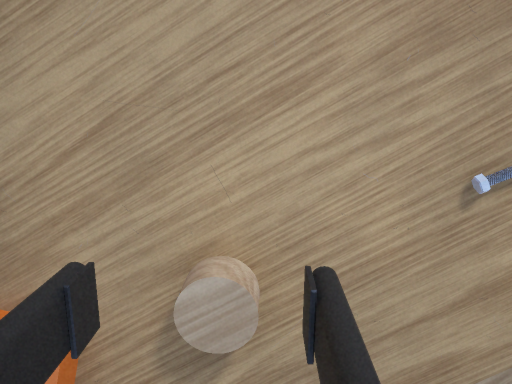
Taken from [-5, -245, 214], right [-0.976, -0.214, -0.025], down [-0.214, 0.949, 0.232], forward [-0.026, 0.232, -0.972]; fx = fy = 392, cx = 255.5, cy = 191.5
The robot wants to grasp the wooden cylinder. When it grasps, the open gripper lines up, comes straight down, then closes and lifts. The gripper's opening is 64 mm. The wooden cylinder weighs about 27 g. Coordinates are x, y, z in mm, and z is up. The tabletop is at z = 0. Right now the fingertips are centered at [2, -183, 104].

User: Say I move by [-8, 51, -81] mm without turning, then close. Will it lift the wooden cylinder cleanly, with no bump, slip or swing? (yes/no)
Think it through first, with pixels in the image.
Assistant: Open fingertips: [164, 308] and [281, 310]
Their height above the table: 23 mm
Way in: clear.
The fingers overlap it by 5 mm from their tips.
Width at the pads: 44 mm
Once gripped, the pads press on it head-on.
Weight: about 27 g
Center of mass: [219, 302], 1 mm horizontally from the middle of where it's gripped
The pads can hold that.
Answer: yes

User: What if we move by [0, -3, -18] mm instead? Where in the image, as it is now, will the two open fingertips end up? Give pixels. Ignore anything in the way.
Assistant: [119, 264] and [300, 267]

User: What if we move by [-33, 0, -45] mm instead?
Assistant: [218, 259] and [369, 262]

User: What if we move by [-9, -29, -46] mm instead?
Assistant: [174, 182] and [331, 184]

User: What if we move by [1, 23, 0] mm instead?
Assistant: [84, 355] and [281, 359]

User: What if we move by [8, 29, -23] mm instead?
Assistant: [92, 329] and [258, 333]

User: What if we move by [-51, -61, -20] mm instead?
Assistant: [298, 133] and [495, 135]
